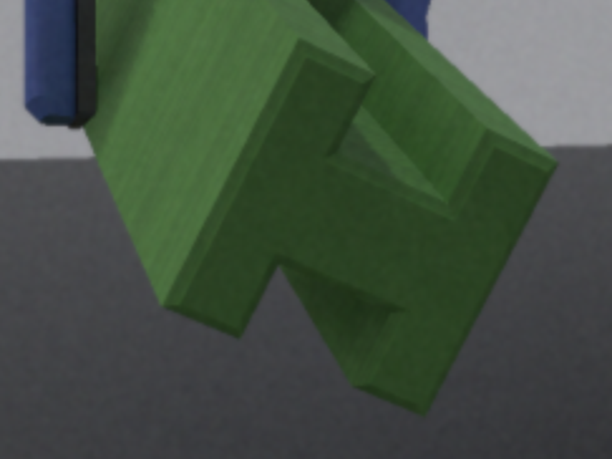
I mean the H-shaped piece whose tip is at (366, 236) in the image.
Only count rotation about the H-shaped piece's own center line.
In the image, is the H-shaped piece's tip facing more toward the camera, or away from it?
toward

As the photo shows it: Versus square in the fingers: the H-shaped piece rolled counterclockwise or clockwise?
clockwise
